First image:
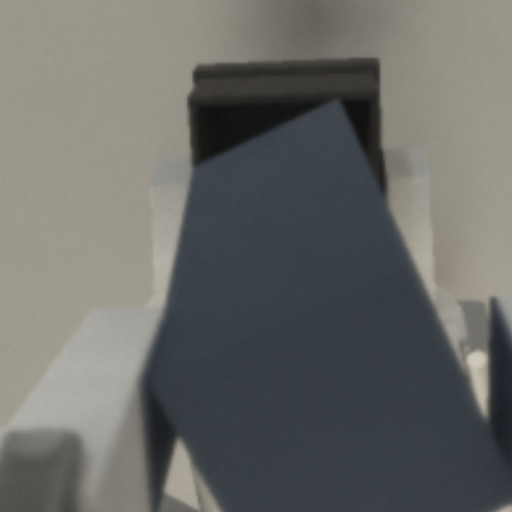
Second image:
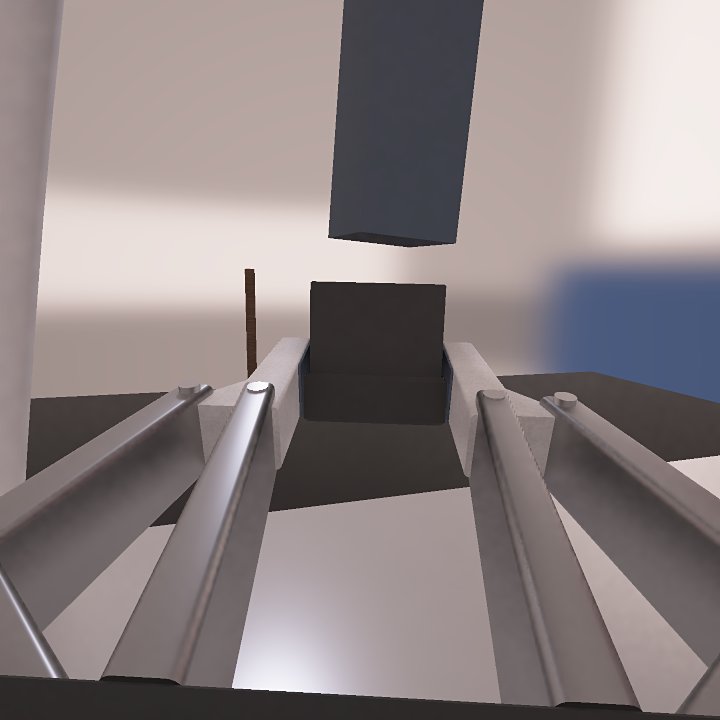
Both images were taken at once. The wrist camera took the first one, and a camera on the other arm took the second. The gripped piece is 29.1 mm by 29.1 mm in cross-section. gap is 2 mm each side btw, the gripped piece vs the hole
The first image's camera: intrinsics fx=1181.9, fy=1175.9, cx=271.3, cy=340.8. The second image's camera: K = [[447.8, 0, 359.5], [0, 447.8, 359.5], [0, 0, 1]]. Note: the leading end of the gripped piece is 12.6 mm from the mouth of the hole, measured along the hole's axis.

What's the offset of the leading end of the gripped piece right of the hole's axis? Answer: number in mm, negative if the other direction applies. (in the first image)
2.7
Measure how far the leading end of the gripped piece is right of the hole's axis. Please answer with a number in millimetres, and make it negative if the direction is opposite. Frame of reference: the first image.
2.7
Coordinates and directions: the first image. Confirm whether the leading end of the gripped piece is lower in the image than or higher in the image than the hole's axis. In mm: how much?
0.0 mm
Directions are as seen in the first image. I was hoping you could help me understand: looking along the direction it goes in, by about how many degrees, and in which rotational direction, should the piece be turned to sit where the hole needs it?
23° clockwise
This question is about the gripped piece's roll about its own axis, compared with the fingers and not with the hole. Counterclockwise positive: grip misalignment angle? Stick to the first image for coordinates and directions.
+23°
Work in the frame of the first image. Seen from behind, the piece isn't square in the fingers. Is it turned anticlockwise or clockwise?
anticlockwise
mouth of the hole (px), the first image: [286, 188]
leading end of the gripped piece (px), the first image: [299, 203]
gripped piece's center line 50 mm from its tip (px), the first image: [313, 286]
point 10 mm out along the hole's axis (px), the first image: [285, 200]
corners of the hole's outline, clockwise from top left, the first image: [195, 105], [370, 99], [373, 266], [206, 271]
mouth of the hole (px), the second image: [378, 282]
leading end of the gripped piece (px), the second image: [388, 240]
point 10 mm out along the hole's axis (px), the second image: [379, 249]
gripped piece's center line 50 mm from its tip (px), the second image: [404, 58]
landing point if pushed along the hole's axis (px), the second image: [386, 283]
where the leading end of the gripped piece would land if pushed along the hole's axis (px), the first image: [300, 188]
